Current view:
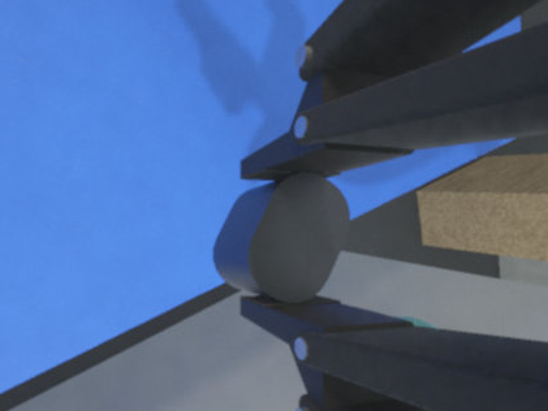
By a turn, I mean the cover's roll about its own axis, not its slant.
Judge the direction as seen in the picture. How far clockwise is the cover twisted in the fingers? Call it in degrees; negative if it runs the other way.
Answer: 28
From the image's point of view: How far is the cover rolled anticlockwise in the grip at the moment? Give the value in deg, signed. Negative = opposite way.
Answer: -28
